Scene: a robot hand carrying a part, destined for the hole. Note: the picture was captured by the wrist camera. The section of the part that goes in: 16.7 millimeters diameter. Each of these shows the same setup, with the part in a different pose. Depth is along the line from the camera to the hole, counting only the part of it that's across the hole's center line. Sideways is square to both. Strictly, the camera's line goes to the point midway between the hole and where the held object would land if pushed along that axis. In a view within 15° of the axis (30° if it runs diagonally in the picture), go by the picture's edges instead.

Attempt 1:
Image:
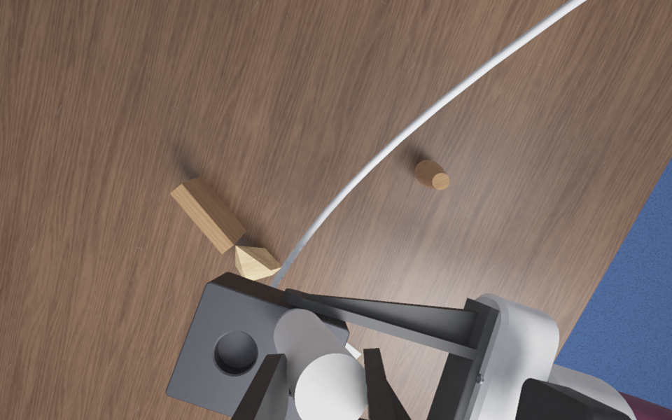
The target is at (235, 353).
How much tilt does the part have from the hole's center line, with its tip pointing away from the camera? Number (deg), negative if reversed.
4

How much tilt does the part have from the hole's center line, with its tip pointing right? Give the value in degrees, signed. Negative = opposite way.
-10

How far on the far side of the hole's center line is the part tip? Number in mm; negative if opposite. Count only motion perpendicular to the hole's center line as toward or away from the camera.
-20.2
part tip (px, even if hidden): (295, 329)
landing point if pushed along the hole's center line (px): (296, 323)

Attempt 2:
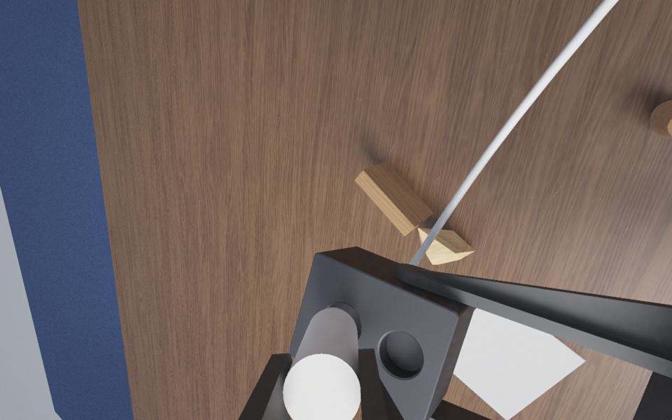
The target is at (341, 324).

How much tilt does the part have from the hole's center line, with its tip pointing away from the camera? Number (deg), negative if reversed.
26

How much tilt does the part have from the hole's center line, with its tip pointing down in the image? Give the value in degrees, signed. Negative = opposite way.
-12

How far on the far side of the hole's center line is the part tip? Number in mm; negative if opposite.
0.2
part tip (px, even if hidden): (333, 327)
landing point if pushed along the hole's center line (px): (340, 323)

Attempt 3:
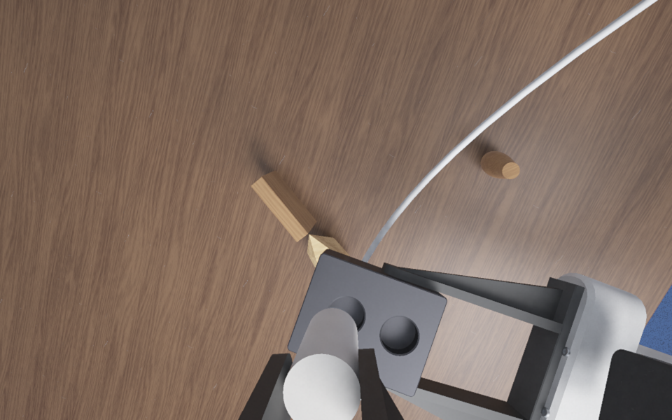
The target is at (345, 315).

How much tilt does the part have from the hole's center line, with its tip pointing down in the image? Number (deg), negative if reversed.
0

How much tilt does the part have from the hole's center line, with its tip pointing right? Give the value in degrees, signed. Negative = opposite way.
0

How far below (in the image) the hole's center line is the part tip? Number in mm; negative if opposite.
-1.9
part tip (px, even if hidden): (333, 327)
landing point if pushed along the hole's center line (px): (336, 311)

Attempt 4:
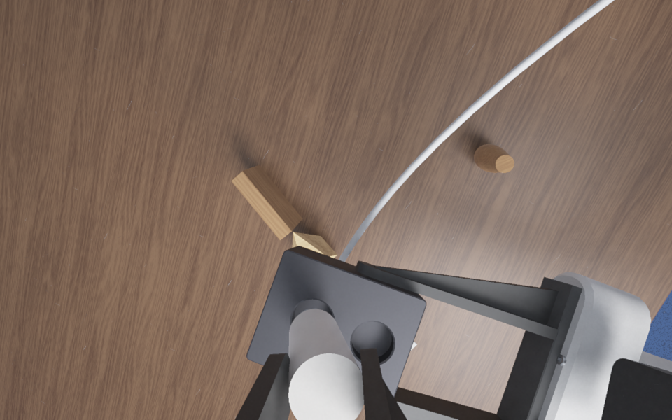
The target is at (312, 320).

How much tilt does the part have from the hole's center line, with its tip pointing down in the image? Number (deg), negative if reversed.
0

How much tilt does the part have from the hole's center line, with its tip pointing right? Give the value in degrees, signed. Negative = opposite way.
-9

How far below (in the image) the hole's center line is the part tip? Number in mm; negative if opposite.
1.4
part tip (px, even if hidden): (312, 328)
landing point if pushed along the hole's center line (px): (314, 324)

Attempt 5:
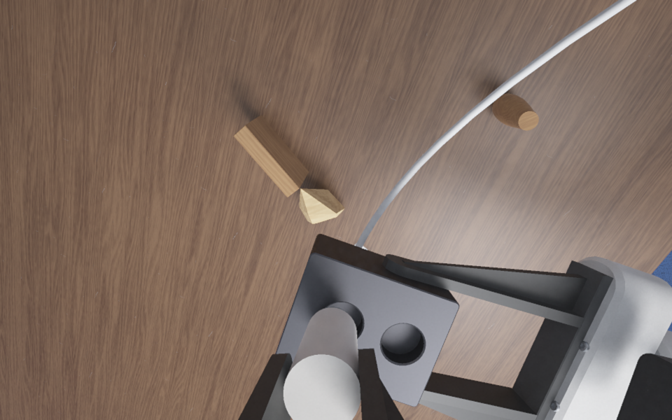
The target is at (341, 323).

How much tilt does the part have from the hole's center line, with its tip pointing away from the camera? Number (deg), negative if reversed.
11

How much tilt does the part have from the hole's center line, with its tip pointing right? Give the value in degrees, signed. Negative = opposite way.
1

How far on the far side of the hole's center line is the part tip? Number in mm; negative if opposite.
0.4
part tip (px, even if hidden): (332, 326)
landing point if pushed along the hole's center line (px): (332, 323)

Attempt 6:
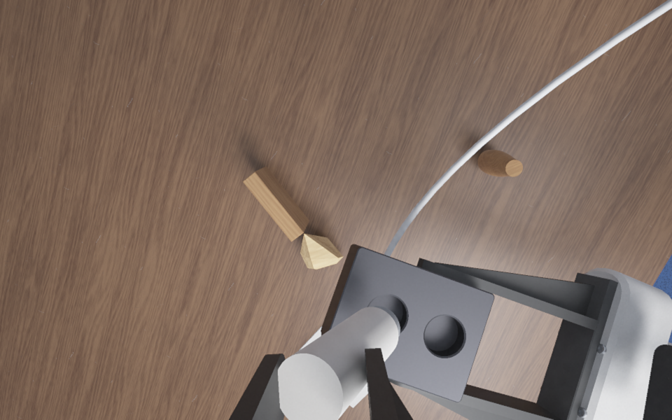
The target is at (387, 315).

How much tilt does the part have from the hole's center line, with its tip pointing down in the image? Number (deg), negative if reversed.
-2

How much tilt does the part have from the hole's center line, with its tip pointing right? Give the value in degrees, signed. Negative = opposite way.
26

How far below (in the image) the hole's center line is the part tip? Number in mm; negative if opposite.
1.0
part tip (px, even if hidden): (379, 326)
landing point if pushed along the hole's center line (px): (374, 318)

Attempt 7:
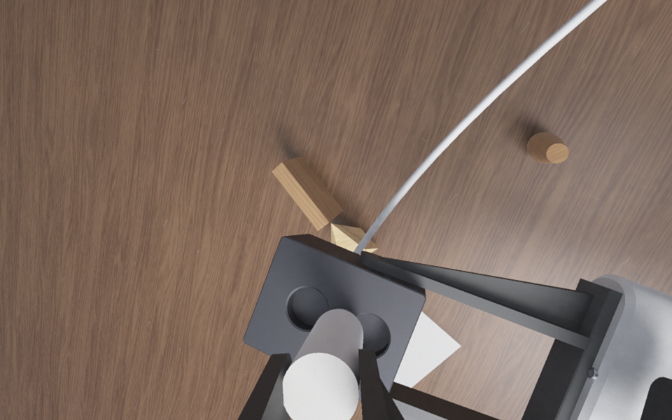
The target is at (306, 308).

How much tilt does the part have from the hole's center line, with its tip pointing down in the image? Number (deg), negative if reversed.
1

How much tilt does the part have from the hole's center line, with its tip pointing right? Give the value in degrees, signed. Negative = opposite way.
-7

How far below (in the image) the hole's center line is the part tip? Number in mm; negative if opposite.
7.1
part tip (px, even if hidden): (340, 328)
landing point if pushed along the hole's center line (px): (340, 328)

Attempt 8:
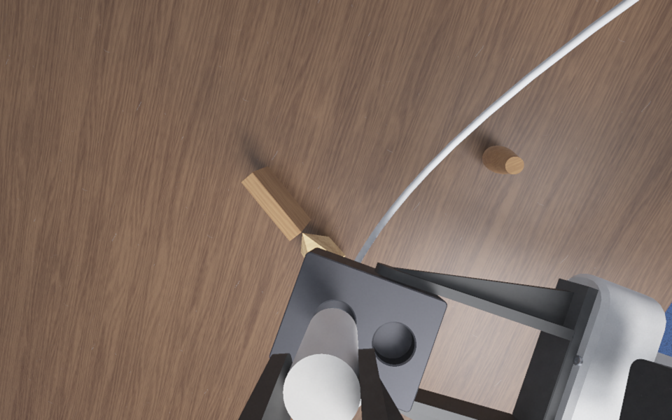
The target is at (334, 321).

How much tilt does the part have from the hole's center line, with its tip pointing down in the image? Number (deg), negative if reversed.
0

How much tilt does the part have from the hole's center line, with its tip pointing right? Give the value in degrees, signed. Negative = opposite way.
0

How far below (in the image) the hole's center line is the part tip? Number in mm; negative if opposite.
0.0
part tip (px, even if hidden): (333, 327)
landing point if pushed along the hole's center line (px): (334, 321)
